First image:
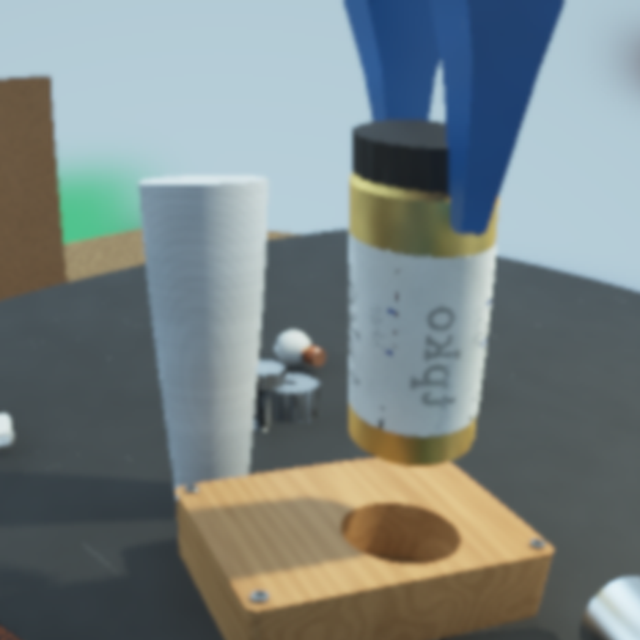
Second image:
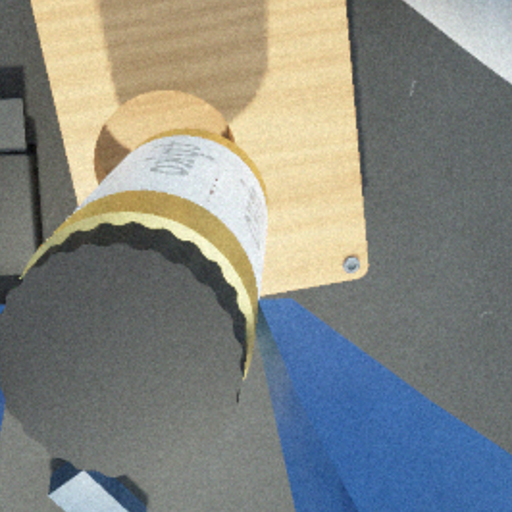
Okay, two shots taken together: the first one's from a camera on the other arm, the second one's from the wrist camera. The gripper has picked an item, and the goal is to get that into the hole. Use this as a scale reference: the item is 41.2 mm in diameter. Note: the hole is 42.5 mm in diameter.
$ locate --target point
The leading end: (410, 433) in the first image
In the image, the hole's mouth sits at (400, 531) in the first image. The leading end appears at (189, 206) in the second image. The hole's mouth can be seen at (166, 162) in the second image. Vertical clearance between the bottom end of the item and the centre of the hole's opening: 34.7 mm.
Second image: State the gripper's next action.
Swing the item's rear end 9 deg right and 7 deg away from the camera, pivoting on its leading end. Shift the item 4.4 mm left and 2.1 mm towards the camera. Then guide it straight in.
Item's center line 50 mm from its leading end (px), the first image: (420, 295)
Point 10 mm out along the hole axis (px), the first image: (404, 506)
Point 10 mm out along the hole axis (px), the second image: (167, 172)
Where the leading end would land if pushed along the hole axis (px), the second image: (181, 166)
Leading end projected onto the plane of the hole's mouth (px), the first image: (400, 524)
